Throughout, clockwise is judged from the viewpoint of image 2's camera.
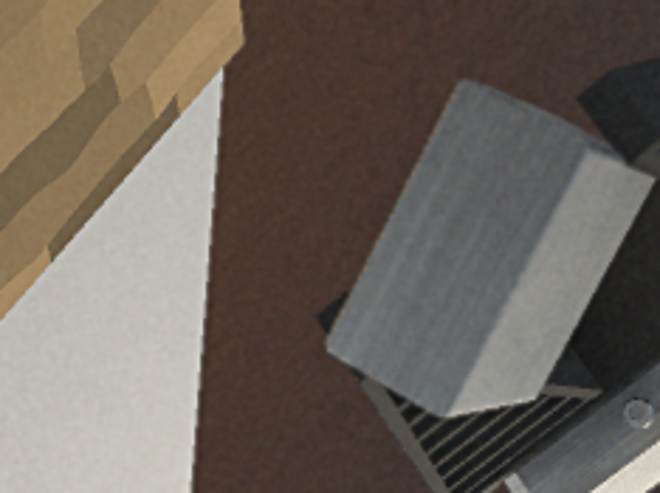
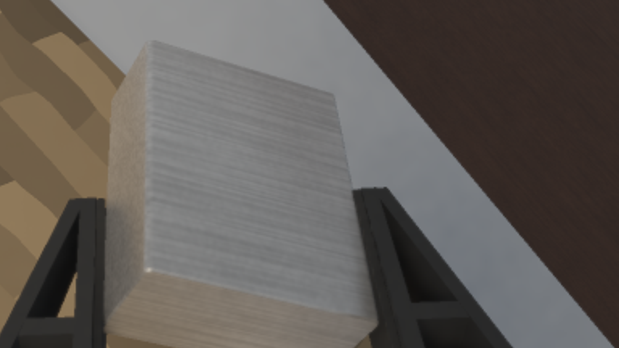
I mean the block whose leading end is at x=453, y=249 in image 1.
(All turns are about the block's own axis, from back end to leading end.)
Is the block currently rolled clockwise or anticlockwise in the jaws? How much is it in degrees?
23.7 degrees clockwise
